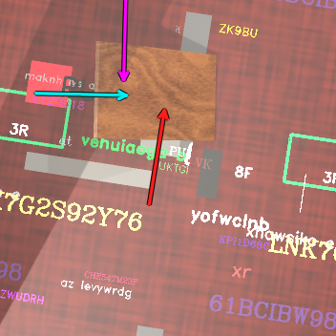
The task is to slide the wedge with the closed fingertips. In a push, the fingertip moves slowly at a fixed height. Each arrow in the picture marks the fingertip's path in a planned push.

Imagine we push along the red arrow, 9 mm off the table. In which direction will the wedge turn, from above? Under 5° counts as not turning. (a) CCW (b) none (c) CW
a
